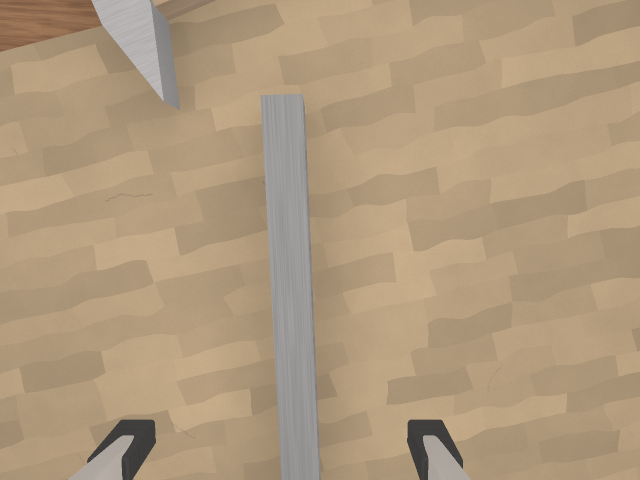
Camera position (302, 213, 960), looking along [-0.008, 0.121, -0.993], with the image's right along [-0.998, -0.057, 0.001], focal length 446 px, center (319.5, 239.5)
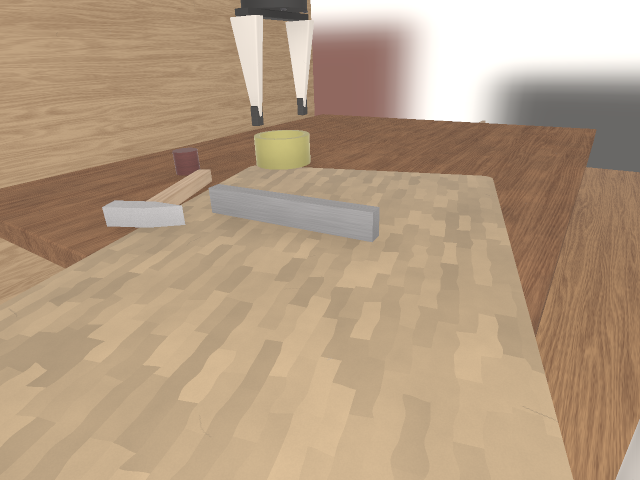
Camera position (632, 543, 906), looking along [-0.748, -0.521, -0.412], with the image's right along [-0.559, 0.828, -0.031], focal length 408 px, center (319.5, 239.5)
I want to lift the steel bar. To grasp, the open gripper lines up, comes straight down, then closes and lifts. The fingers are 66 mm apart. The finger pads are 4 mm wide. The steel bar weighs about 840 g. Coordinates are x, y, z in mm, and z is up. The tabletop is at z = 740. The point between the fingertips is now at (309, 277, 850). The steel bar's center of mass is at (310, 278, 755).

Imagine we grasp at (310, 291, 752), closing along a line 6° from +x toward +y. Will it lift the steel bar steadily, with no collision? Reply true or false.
true
